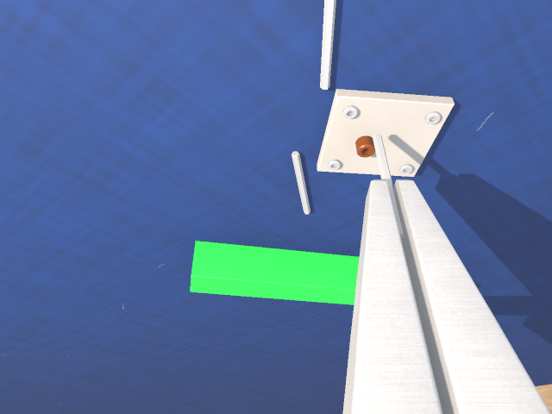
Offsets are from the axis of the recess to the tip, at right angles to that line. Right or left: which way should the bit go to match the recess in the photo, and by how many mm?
Left, 4 mm
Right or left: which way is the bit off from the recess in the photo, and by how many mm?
Right, 4 mm
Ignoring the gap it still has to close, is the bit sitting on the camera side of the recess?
Yes
